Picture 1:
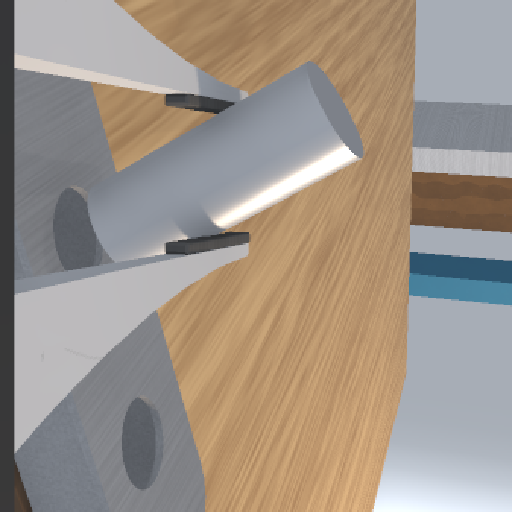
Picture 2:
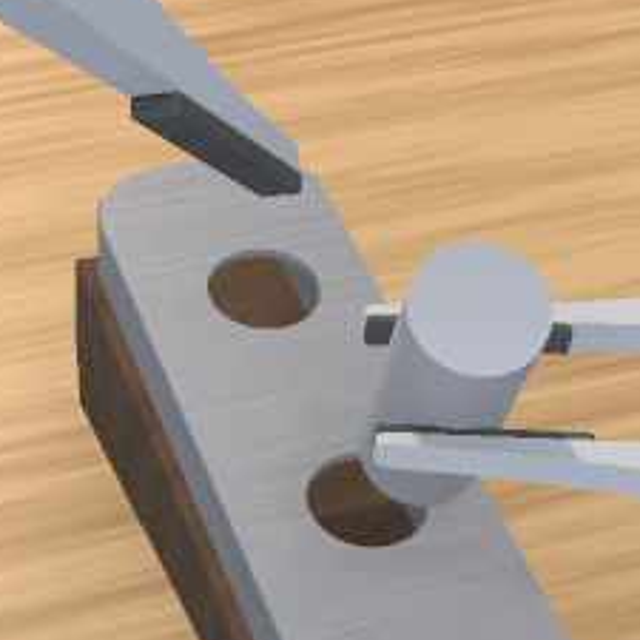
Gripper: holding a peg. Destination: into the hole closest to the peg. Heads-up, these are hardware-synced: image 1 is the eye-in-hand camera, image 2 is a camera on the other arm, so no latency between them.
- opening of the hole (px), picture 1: x=79, y=233
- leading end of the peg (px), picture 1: x=119, y=229
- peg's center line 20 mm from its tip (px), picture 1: x=212, y=177
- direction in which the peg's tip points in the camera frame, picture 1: [-0.83, 0.46, 0.33]
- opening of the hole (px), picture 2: x=367, y=499
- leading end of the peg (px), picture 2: x=420, y=447
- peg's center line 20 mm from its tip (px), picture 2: x=444, y=390
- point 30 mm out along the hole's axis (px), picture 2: x=395, y=355
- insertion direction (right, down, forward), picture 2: [-0.08, 0.58, 0.81]
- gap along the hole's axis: 12 mm
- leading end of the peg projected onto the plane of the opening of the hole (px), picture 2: x=408, y=500
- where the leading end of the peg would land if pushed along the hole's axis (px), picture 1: x=62, y=236

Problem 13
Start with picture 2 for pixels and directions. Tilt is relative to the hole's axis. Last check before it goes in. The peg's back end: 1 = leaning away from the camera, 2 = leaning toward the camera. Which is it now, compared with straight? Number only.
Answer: 2

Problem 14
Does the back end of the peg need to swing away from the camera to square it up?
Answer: Yes

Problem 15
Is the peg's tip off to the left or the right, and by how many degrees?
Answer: The left, 4.1°

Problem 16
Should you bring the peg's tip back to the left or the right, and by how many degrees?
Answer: The right, 4.1°
